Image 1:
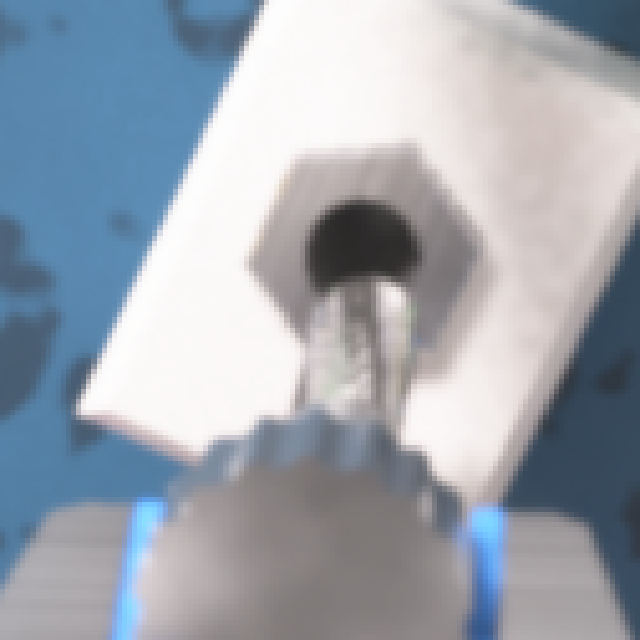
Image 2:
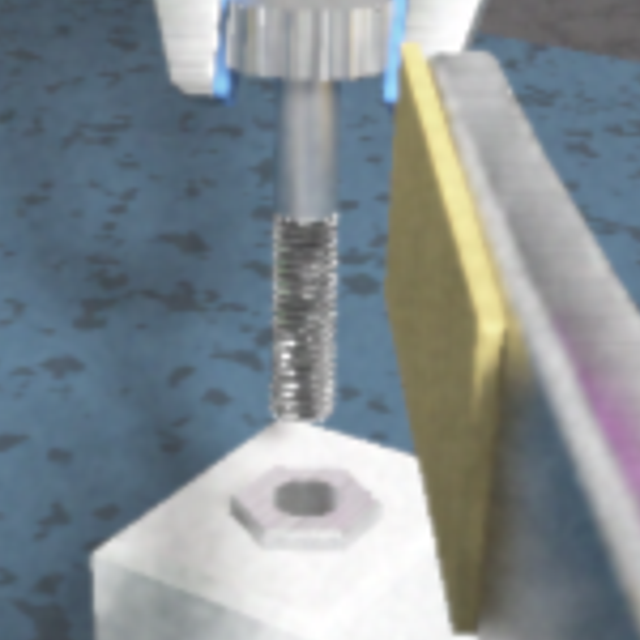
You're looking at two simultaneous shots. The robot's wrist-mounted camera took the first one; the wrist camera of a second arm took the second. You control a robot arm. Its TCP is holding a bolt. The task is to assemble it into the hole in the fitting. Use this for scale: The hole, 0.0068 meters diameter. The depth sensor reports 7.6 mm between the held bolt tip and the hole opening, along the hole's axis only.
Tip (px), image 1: (366, 328)
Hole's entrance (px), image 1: (362, 256)
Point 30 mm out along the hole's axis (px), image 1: (319, 377)
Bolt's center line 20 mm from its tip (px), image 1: (337, 460)
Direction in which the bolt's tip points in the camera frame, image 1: [-0.01, -0.20, 0.98]
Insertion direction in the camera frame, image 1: [-0.02, -0.10, 0.99]
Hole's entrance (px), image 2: (306, 497)
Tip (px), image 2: (301, 411)
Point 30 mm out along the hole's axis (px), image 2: (306, 194)
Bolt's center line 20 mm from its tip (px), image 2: (305, 202)
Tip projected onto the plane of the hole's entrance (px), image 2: (301, 483)
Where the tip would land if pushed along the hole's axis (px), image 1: (375, 299)

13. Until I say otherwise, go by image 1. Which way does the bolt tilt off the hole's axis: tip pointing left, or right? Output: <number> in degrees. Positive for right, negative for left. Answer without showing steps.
0

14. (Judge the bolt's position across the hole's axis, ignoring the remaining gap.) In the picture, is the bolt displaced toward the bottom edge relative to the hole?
Yes

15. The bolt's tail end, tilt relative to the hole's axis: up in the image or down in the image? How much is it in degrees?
6 degrees down

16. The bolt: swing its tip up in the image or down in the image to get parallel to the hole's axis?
Down
